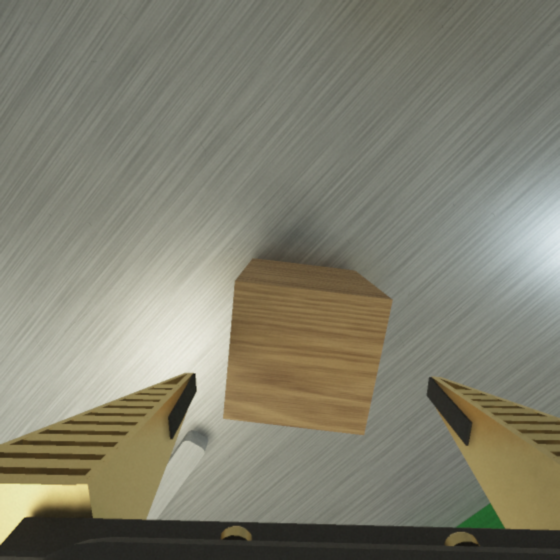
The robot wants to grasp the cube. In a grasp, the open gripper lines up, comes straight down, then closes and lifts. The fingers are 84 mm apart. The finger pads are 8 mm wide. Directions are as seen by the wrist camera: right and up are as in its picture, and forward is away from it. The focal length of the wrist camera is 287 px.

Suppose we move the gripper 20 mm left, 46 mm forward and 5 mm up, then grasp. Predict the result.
A finger hits the cube on the way in.

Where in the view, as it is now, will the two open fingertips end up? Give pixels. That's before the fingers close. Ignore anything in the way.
[184, 341] and [344, 344]

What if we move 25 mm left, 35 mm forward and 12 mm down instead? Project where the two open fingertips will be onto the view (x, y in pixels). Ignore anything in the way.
[166, 380] and [338, 383]

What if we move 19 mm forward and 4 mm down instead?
[209, 376] and [404, 379]

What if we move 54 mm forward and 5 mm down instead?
[224, 357] and [376, 359]

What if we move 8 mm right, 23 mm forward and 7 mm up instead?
[230, 347] and [419, 350]

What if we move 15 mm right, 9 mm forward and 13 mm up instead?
[240, 341] and [454, 344]

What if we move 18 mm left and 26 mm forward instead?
[173, 361] and [357, 364]

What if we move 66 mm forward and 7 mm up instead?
[228, 330] and [370, 332]

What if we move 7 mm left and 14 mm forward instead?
[189, 369] and [392, 373]
